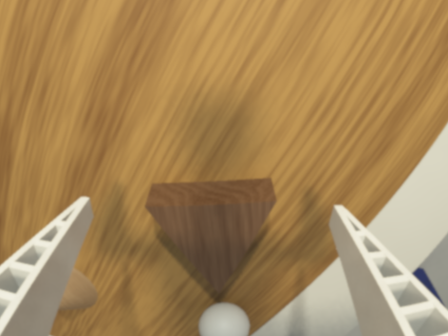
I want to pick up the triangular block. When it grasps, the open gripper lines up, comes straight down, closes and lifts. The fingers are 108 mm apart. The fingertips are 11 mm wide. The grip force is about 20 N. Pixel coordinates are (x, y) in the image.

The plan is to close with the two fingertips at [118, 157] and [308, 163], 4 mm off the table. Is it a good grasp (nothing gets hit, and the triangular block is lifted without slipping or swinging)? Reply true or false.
false
